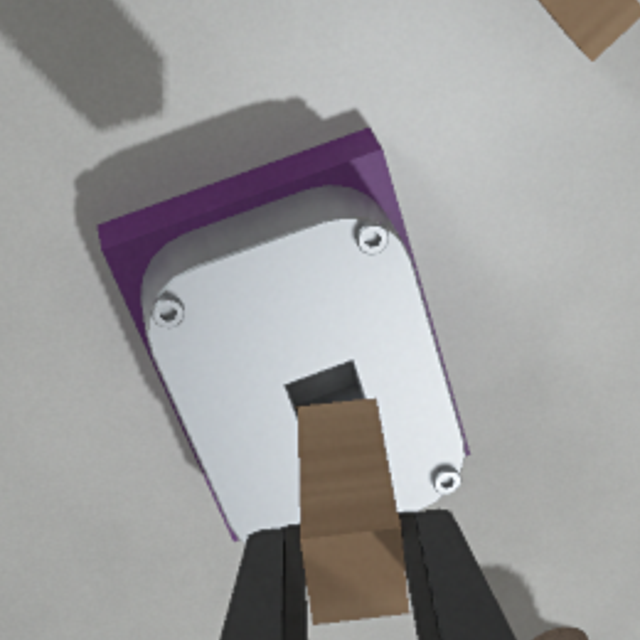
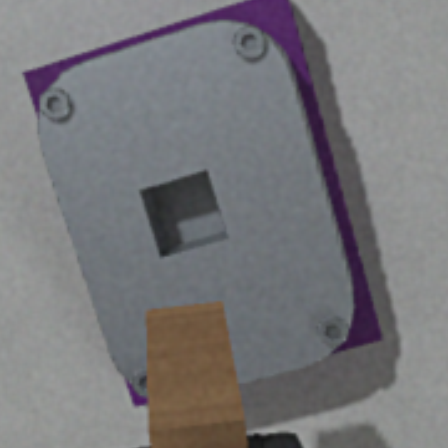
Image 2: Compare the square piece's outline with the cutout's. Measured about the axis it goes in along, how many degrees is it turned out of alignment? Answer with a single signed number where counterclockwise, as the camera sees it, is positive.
-12 degrees

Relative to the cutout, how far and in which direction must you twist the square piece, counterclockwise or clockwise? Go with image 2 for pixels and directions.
Twist it 12° counterclockwise.

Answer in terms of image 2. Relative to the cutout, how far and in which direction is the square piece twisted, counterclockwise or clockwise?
It's twisted 12° clockwise.

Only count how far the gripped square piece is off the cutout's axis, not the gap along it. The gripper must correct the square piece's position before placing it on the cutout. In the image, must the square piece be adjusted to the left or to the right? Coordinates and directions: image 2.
To the left

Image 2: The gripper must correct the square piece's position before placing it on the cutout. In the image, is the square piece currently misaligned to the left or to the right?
To the right

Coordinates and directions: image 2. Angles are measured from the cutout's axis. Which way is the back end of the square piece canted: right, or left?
It's canted right.

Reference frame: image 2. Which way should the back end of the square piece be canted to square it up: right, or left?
It should be canted left.

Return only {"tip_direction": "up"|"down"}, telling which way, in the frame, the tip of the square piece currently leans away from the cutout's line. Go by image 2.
{"tip_direction": "up"}

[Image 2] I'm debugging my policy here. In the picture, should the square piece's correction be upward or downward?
Upward
